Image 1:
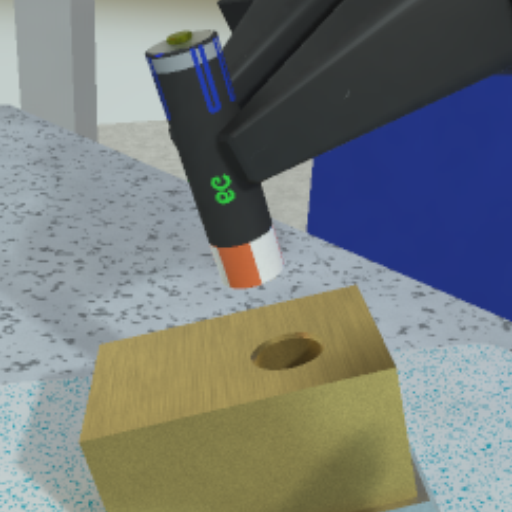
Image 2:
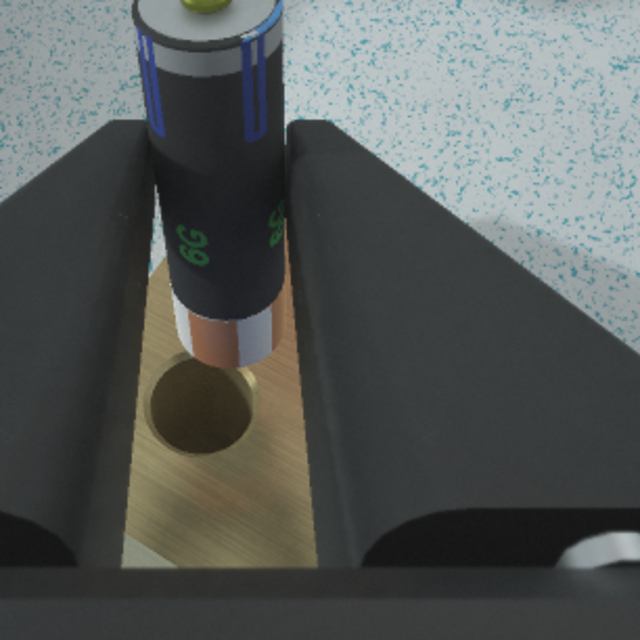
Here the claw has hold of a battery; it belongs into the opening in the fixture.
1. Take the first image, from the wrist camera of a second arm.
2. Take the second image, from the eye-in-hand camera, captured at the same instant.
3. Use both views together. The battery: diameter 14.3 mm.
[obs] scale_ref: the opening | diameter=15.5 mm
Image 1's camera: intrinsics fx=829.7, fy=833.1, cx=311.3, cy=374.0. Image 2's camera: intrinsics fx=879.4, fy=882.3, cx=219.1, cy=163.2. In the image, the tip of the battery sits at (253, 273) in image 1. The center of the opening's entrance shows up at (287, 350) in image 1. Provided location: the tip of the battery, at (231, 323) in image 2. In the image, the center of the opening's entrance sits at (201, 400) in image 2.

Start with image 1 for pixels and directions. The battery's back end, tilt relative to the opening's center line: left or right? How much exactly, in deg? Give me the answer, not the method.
Left, 3.4°
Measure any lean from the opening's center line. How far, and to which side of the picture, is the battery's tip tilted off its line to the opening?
3.4° to the right
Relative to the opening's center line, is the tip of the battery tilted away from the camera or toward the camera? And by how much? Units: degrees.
Away, 4.7°
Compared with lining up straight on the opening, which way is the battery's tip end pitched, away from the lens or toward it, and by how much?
Away from the lens, 4.7°
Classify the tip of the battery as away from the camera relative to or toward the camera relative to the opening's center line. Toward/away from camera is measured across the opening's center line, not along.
Away
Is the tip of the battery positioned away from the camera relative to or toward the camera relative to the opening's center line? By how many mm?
Away, 3.1 mm
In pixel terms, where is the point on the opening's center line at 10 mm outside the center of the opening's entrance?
(278, 311)
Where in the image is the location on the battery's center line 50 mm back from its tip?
(180, 41)
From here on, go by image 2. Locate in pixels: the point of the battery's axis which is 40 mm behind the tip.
(213, 84)
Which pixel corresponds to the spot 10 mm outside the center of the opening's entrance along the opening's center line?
(199, 367)
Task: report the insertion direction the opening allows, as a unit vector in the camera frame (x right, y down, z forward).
[0.02, 0.66, 0.75]
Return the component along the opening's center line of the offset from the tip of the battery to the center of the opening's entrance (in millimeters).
19.0 mm
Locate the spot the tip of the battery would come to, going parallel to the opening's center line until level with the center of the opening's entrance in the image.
(231, 391)
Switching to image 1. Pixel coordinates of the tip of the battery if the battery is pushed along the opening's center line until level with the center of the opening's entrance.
(271, 348)
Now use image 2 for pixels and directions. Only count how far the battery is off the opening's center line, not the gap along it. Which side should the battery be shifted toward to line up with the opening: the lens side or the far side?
the lens side
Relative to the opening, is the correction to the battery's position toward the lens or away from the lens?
Toward the lens
